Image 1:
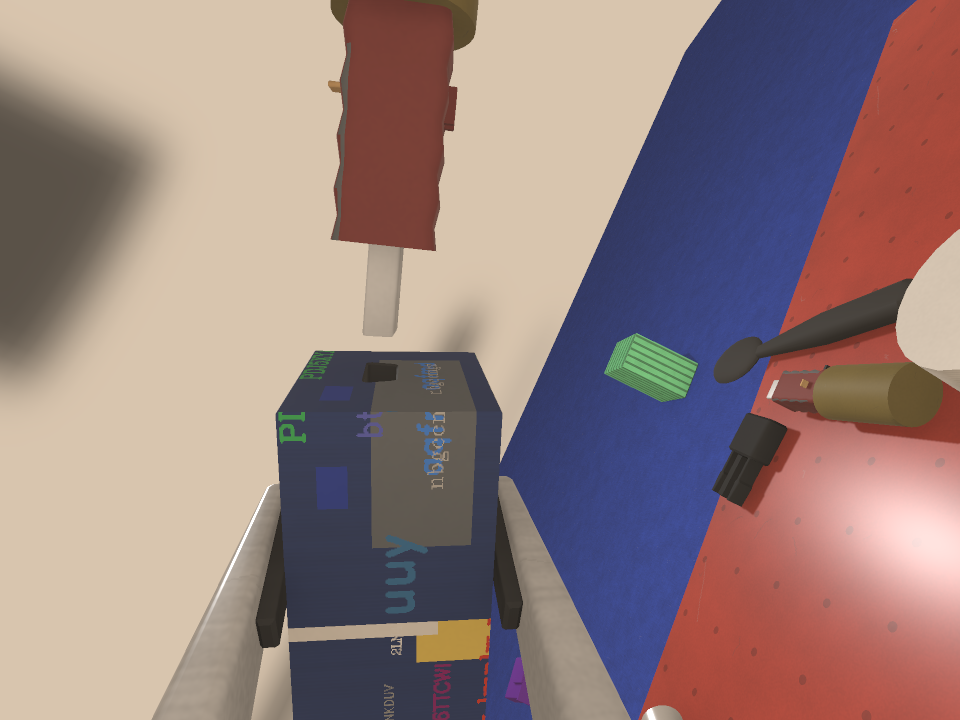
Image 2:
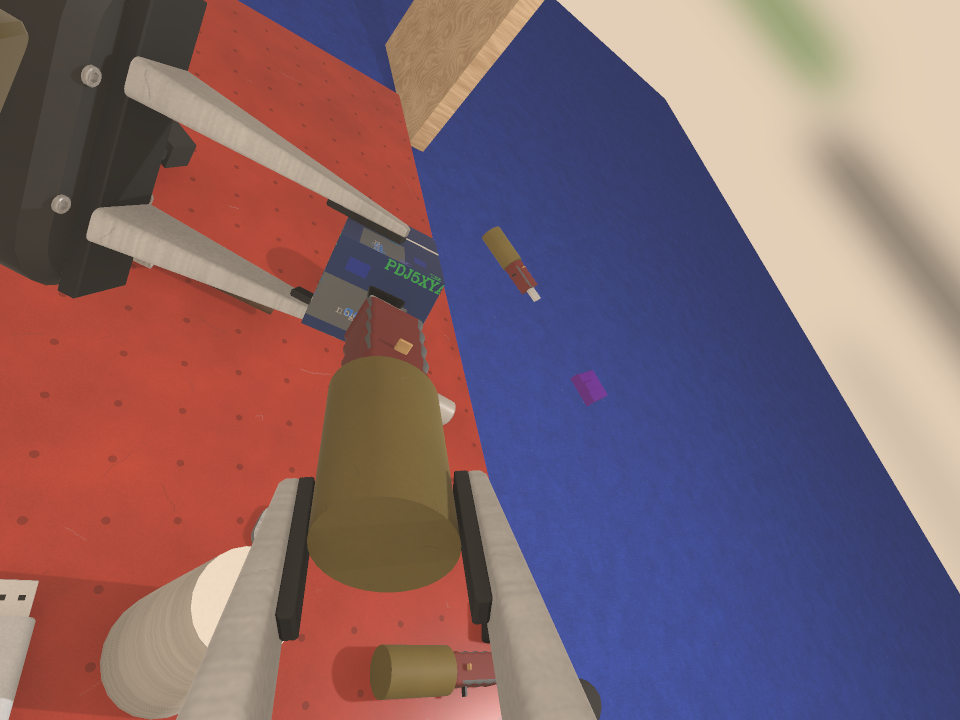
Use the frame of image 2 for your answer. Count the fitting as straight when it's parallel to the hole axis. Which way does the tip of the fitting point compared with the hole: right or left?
Left
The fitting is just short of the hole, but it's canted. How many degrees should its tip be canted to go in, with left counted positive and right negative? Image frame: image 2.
-2.3°
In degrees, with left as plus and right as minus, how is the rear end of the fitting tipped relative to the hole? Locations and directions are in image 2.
-2.3°
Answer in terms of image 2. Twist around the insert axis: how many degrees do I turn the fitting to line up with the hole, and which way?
4.2°, counterclockwise
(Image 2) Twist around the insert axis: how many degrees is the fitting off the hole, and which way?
4.2°, clockwise
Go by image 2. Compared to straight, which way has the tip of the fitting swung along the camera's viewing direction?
Toward the camera
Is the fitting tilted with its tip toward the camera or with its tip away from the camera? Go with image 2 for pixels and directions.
It's tilted 5.5° with its tip toward the camera.
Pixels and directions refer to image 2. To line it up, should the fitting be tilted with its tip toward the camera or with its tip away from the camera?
Tilt it 5.5° with its tip away from the camera.
